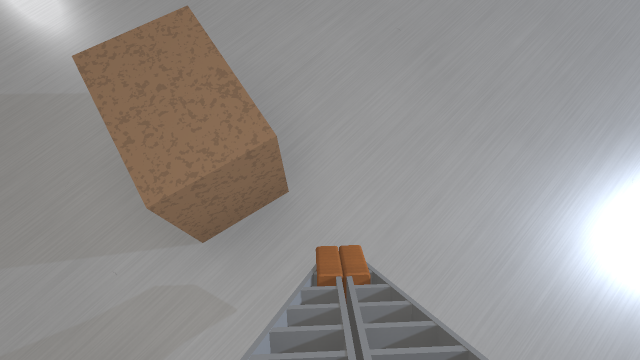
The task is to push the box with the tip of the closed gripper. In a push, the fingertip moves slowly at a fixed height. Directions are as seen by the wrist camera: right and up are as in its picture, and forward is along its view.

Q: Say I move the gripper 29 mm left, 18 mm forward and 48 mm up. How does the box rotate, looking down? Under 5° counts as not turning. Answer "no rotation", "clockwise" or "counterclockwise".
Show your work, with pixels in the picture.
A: The push goes from [338, 265] to [273, 149].
In the picture, it goes mostly up.
The center of mass is at [195, 133].
The push's line passes right of the center of mass.
Pushing up, right of the center of mass, turns it counterclockwise.
Answer: counterclockwise

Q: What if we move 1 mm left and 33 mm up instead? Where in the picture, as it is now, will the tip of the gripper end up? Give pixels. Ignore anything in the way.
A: [335, 183]
